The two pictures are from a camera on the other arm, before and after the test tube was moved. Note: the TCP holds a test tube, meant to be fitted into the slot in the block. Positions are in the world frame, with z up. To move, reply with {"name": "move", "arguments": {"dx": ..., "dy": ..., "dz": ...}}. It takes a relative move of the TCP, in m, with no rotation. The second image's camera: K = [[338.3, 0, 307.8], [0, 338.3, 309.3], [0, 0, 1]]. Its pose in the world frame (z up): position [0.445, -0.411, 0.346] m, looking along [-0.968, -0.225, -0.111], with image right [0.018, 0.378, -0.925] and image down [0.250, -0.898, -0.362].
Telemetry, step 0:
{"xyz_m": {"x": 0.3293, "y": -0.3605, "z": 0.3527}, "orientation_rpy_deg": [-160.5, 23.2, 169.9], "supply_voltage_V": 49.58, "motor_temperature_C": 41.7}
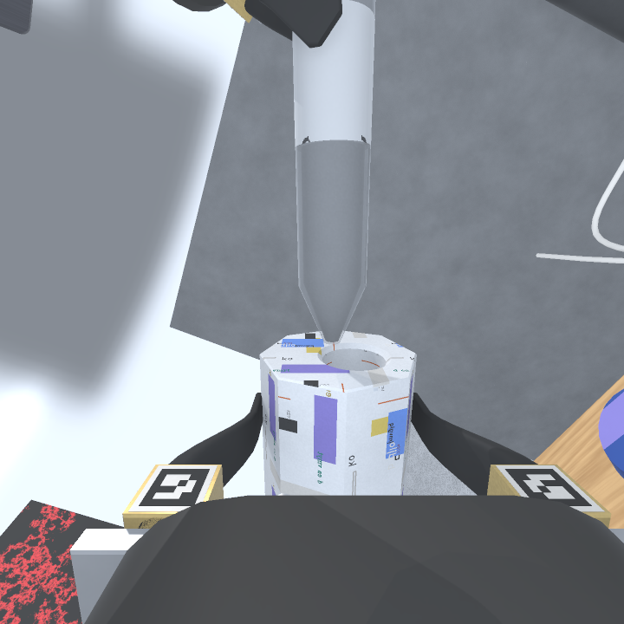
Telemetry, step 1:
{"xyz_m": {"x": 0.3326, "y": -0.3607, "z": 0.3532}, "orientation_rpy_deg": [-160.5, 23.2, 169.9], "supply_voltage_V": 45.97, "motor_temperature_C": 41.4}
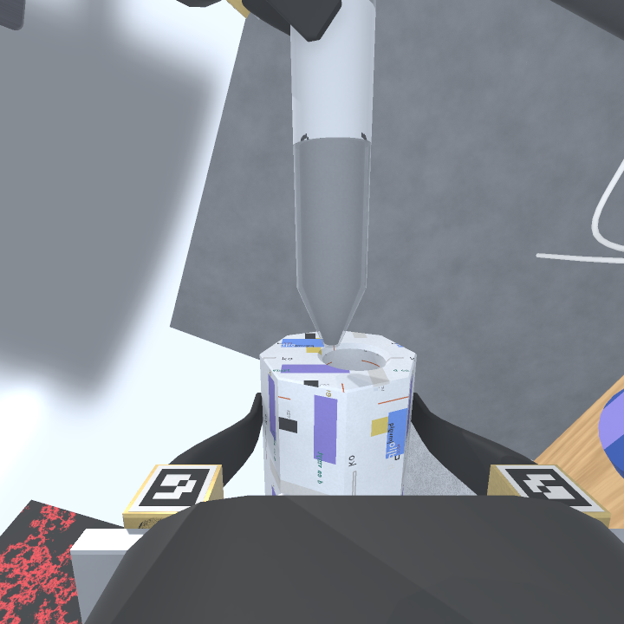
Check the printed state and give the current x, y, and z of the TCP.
{"x": 0.3326, "y": -0.3607, "z": 0.3532}
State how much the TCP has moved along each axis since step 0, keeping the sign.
{"x": 0.0033, "y": -0.0002, "z": 0.0005}
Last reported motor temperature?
41.4 C
